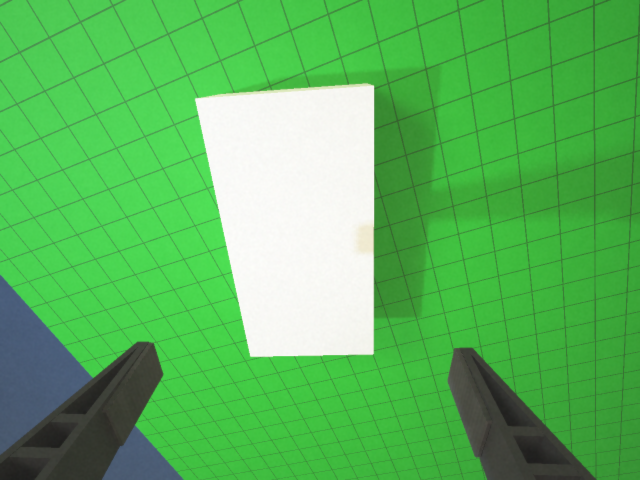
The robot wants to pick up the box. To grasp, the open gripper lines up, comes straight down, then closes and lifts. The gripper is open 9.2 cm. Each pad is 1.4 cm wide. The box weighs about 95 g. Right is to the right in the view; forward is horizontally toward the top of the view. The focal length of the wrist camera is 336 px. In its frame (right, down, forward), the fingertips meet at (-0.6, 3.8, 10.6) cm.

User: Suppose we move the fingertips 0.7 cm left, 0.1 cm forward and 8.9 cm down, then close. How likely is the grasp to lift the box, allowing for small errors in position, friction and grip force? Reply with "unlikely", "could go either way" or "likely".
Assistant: likely
